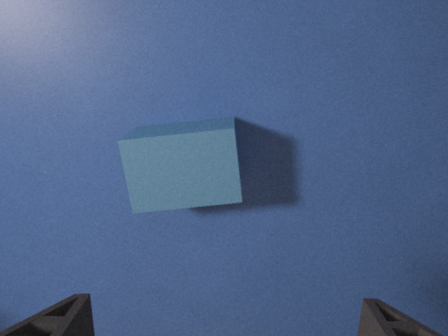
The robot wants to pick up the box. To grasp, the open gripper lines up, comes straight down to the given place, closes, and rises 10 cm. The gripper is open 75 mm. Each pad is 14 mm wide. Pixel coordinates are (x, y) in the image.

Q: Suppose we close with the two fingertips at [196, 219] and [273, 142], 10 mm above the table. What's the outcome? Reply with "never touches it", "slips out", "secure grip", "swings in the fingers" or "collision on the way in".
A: slips out
